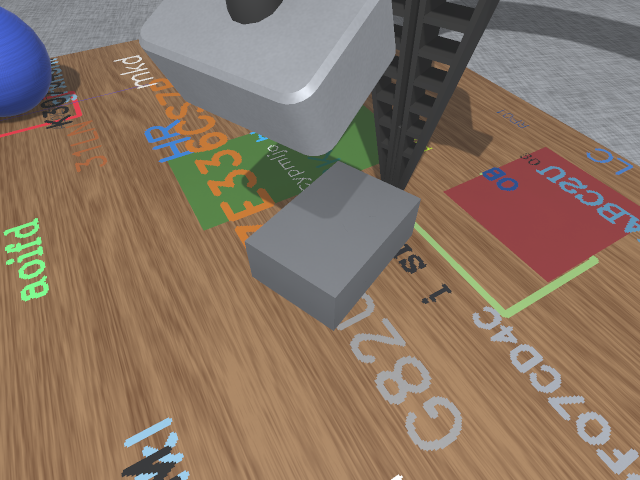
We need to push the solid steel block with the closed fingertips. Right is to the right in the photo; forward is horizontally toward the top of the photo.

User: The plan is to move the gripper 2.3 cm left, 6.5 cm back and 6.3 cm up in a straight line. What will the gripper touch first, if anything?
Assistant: The solid steel block
